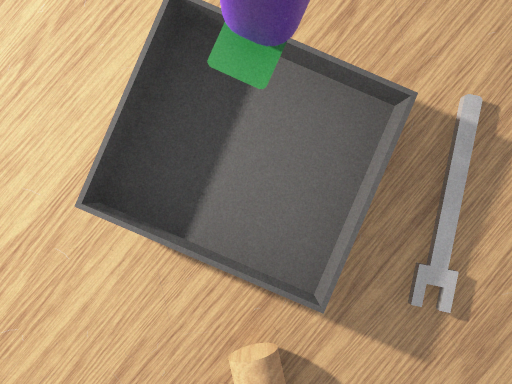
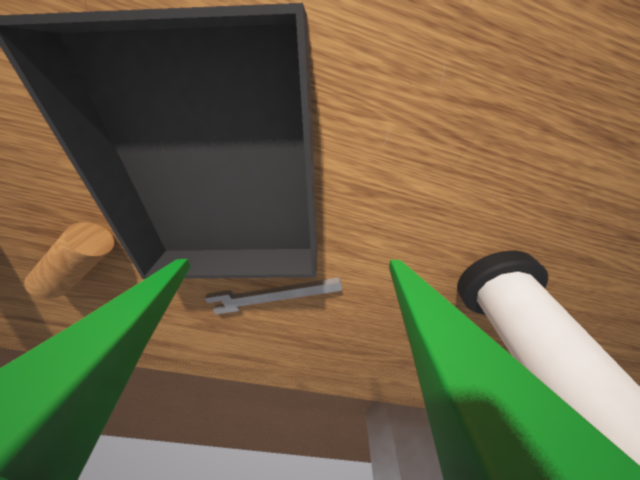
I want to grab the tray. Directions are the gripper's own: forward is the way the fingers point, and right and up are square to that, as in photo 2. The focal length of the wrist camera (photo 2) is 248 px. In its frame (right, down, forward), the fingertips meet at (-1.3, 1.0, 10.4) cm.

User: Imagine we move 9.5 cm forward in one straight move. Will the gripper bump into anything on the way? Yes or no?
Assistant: No

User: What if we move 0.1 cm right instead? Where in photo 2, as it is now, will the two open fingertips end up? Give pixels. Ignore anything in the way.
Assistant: (190, 262) and (390, 263)
